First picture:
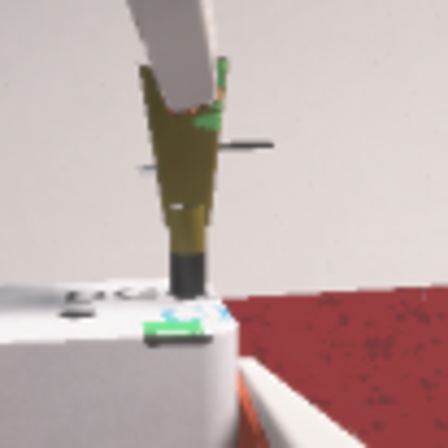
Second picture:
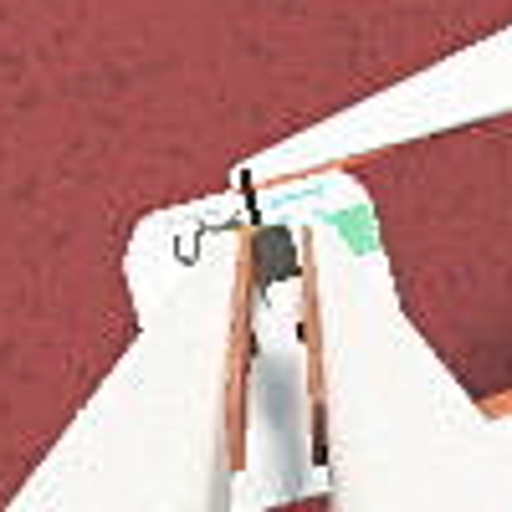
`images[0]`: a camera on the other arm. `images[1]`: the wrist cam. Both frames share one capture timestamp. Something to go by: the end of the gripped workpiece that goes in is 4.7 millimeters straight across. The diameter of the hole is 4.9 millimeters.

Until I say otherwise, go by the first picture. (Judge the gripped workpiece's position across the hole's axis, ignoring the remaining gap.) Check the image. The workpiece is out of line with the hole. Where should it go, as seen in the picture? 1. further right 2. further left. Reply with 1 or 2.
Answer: 2
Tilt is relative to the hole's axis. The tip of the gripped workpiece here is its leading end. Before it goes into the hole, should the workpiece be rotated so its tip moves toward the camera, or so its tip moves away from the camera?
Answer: It should be rotated so its tip moves toward the camera.
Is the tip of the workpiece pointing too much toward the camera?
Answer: No
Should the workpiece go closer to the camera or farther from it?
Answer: Closer
